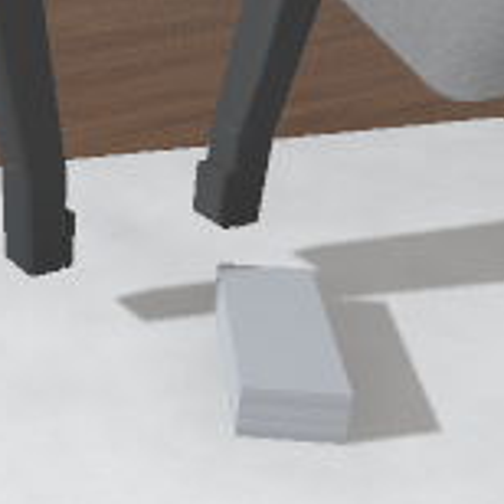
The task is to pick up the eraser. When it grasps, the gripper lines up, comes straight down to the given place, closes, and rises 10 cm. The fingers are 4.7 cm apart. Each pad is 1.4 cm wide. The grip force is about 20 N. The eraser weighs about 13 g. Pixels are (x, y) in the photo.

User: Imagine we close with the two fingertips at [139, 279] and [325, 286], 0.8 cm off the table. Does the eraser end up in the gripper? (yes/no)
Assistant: yes
